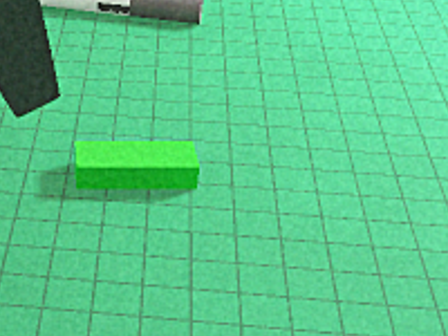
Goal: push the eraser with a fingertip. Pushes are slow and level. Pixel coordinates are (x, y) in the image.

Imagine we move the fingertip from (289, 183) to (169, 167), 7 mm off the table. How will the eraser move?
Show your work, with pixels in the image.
In the image, it goes mostly left.
The center of mass is at (135, 165).
The push's line passes through the center of mass.
Pushing left, through the center of mass, slides it with almost no turn.
Answer: It slides along with almost no turn.
